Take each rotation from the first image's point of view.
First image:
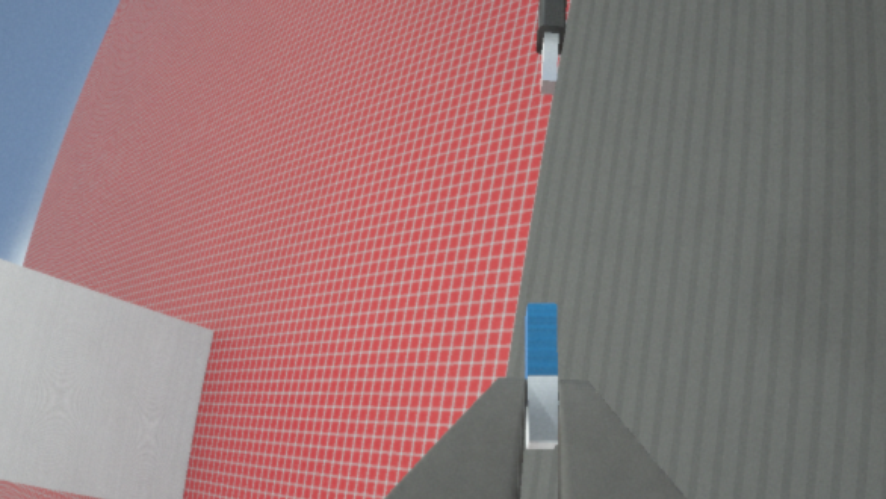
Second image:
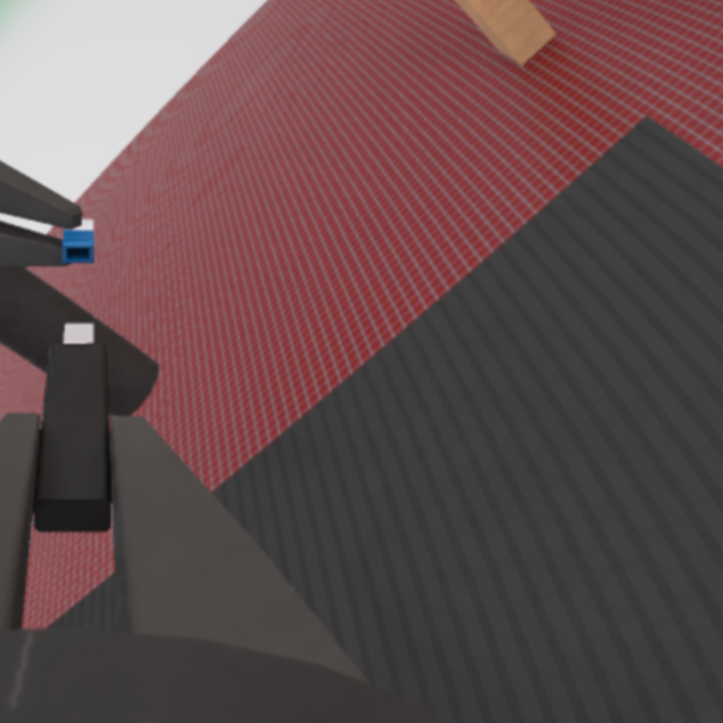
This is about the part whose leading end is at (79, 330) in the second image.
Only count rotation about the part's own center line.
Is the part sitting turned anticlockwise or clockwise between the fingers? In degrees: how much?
2.6° clockwise
